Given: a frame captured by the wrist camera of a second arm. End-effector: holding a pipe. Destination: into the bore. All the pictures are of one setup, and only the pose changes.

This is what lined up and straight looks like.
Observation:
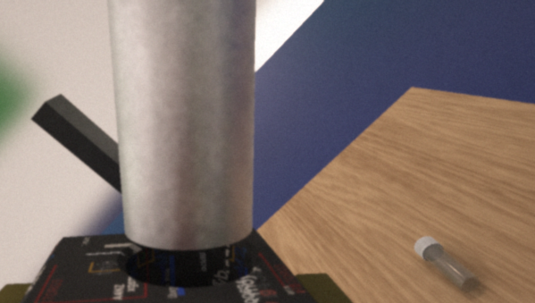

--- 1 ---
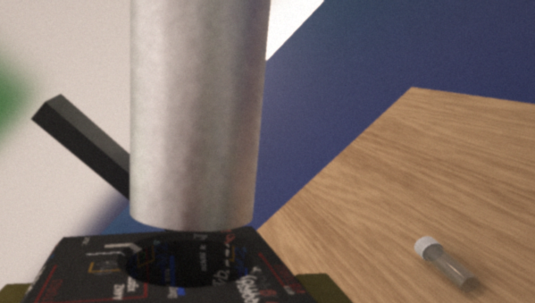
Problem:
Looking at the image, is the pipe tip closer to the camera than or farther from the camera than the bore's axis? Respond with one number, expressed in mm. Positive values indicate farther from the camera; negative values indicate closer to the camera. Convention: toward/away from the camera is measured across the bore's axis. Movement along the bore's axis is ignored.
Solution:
4
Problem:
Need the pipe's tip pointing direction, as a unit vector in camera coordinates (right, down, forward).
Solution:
[-0.04, 0.96, 0.26]
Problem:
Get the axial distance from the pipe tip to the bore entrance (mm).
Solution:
10

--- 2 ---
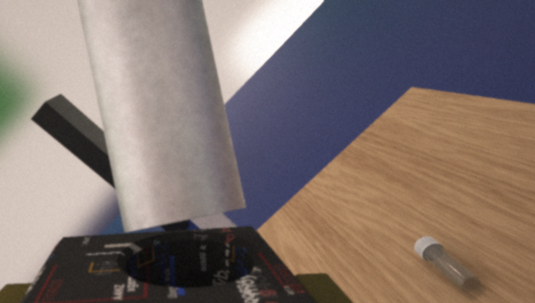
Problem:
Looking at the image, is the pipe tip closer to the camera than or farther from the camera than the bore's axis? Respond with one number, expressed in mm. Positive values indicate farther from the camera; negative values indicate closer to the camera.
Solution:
3
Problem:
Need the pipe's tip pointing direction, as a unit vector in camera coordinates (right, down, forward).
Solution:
[0.20, 0.98, -0.02]
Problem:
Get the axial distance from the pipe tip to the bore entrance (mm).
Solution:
8
